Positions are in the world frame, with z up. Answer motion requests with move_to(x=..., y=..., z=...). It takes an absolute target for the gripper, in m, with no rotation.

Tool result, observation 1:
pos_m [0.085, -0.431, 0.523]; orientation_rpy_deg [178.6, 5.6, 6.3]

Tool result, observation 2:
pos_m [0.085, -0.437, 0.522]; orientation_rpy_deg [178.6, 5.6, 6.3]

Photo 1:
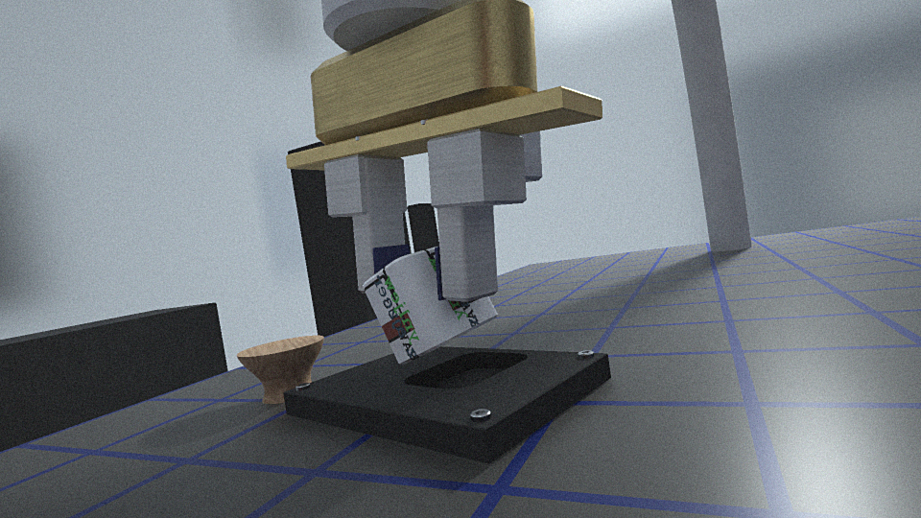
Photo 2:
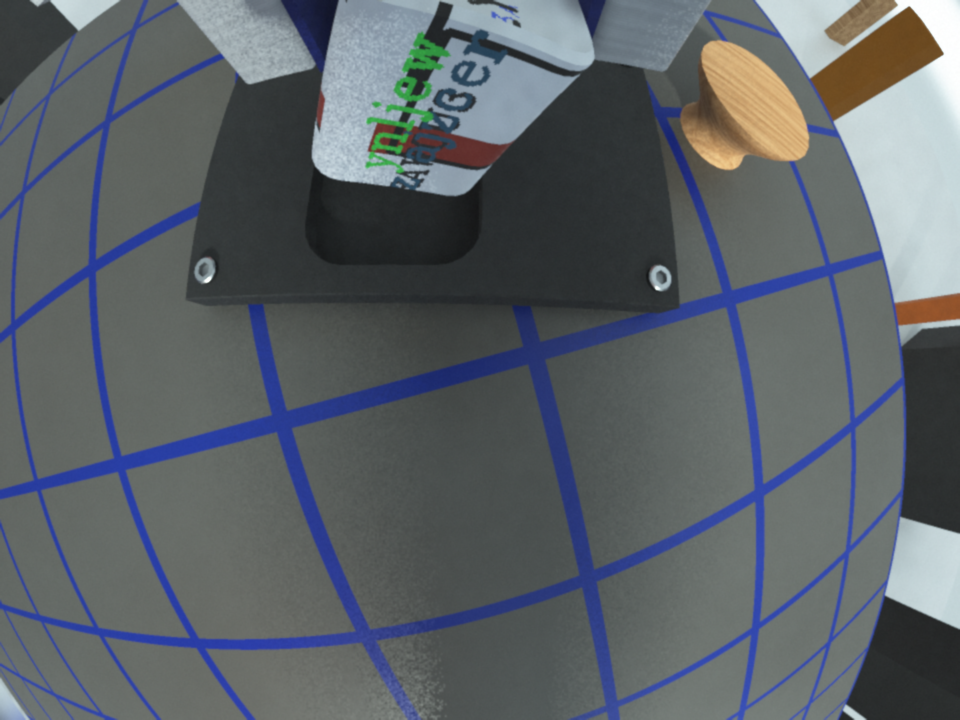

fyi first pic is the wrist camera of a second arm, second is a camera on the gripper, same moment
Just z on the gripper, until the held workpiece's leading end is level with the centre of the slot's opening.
move_to(x=0.085, y=-0.437, z=0.510)
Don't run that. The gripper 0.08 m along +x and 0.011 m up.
move_to(x=0.165, y=-0.437, z=0.533)
